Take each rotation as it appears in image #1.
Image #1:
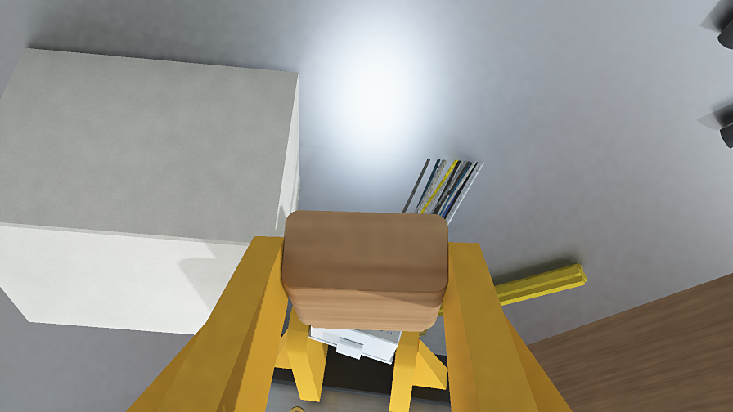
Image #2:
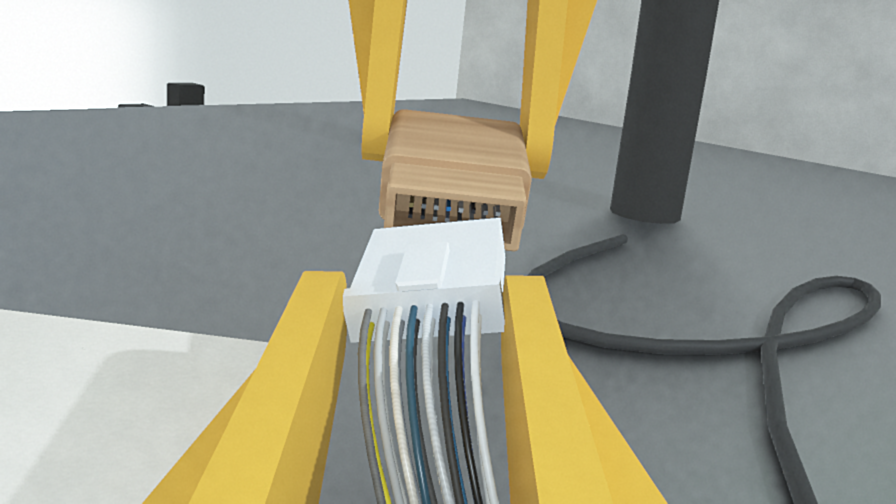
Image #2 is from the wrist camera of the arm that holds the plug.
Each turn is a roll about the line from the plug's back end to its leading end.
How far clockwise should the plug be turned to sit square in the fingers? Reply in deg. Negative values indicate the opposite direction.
-9
